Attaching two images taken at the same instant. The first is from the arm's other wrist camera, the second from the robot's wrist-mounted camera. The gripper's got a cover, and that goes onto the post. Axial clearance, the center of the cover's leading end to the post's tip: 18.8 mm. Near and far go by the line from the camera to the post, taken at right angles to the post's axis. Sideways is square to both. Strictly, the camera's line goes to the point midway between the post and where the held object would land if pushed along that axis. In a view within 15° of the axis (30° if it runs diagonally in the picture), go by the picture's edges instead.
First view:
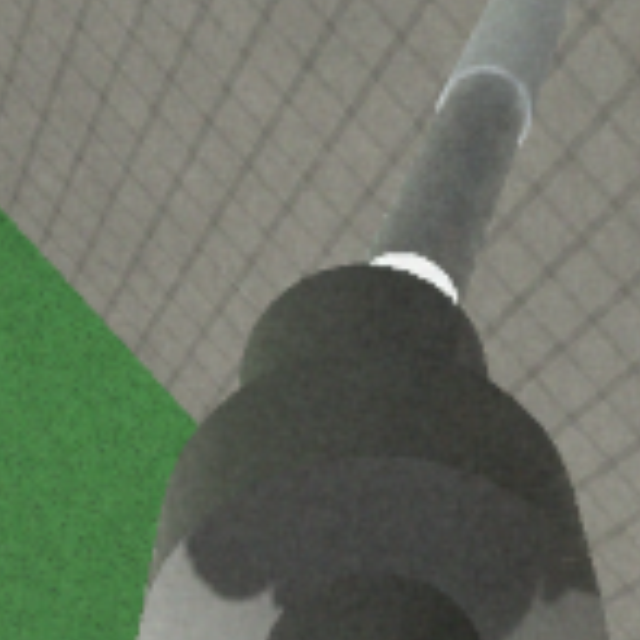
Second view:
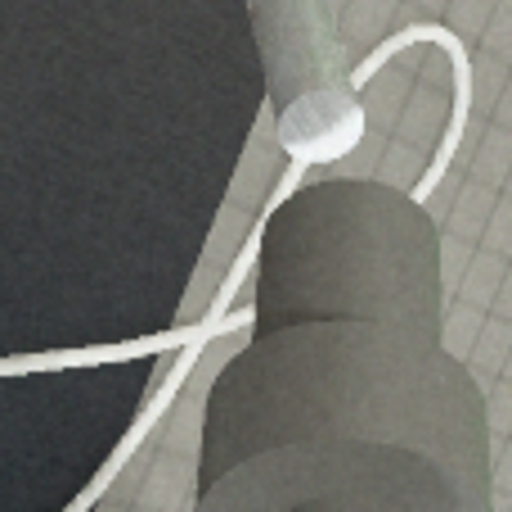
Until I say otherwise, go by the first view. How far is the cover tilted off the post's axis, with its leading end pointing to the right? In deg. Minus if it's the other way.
-10.1
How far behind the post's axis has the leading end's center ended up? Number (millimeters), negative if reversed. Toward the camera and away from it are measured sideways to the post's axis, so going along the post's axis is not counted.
-1.5
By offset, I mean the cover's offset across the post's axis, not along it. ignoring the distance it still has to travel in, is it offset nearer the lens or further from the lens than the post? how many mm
nearer the lens, 1.5 mm
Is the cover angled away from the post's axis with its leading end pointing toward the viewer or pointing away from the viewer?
away
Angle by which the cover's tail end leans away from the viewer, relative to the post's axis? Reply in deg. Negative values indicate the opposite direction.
-4.2
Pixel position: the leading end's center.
(363, 381)
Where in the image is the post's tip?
(402, 308)
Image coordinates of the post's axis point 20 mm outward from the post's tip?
(360, 407)
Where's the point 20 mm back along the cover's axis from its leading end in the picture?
(367, 506)
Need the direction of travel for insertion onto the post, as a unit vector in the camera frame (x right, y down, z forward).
[0.19, -0.55, 0.81]
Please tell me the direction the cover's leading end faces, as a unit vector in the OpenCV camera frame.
[0.00, -0.56, 0.83]
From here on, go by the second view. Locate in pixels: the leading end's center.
(349, 247)
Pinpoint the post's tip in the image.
(320, 126)
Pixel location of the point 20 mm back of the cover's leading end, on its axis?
(346, 386)
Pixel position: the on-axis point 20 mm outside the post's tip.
(352, 243)
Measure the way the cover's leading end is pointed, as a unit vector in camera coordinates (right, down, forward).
[0.03, -0.70, 0.71]
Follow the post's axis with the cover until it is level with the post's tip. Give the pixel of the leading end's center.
(320, 137)
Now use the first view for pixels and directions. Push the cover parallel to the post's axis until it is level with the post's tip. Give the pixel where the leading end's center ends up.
(402, 290)
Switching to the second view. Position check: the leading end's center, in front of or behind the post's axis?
behind
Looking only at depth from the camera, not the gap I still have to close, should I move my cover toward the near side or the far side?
Toward the near side.
